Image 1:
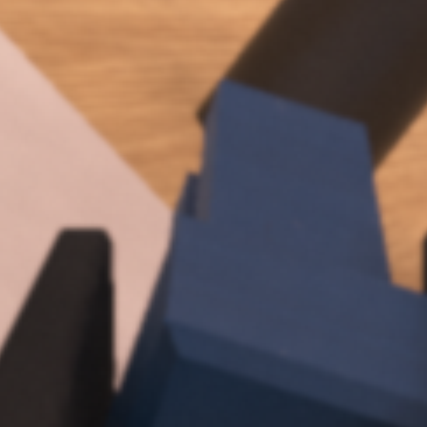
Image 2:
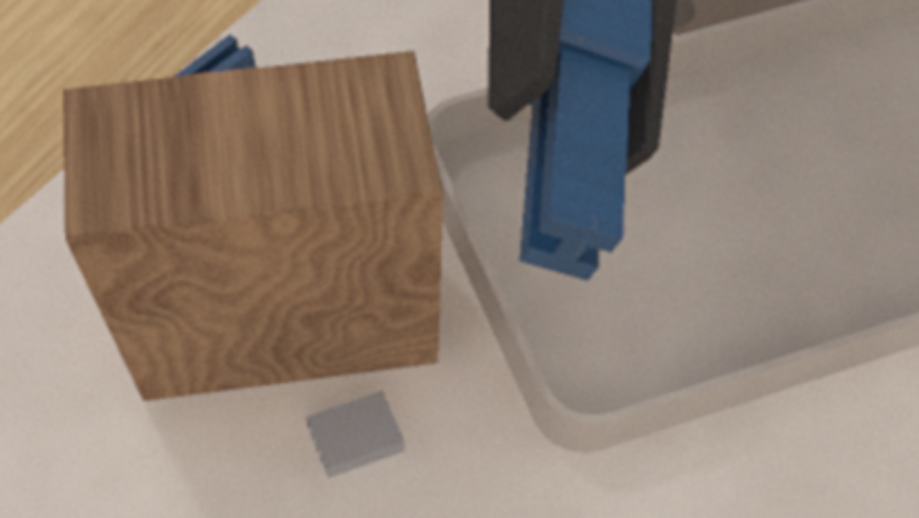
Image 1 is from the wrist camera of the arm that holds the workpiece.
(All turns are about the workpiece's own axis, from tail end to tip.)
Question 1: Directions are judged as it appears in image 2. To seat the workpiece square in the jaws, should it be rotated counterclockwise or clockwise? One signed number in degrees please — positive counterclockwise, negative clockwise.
-19.3
